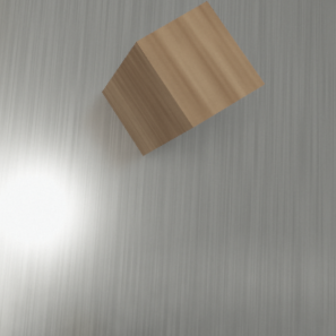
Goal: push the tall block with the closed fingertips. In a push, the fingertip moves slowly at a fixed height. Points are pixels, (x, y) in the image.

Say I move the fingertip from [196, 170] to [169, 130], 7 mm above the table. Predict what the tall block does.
It slides along with almost no turn.

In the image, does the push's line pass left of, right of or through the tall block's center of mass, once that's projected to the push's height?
Through it

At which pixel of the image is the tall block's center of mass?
[170, 88]
